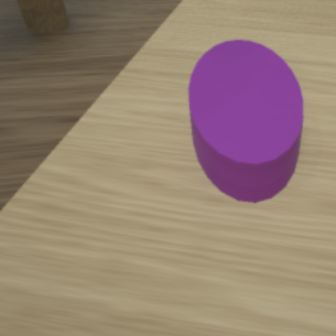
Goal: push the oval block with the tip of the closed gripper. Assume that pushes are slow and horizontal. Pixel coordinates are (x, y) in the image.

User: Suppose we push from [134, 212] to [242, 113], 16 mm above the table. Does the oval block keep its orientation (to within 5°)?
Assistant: No.
